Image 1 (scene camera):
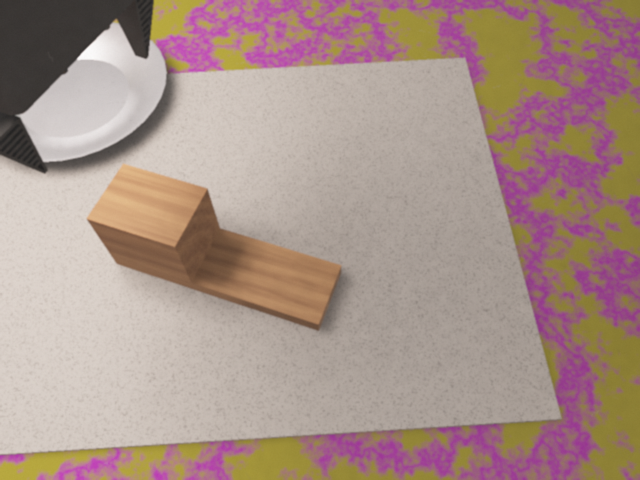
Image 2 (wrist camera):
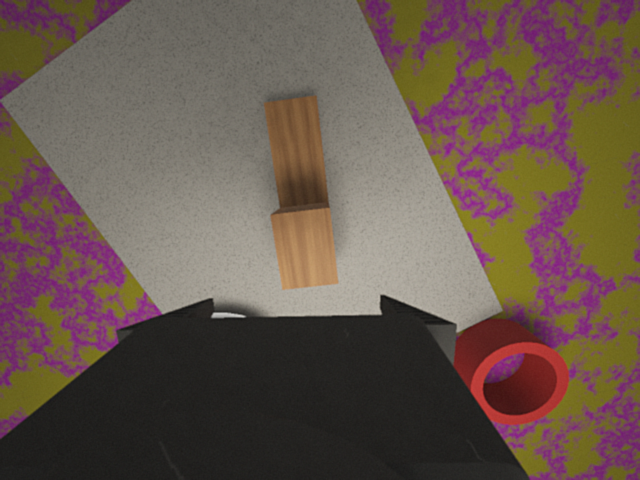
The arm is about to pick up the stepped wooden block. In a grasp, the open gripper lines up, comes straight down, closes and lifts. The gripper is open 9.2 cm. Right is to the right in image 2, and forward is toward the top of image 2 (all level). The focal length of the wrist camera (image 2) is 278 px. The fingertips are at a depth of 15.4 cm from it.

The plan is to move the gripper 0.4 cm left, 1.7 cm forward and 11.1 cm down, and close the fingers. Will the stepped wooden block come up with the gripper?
Yes
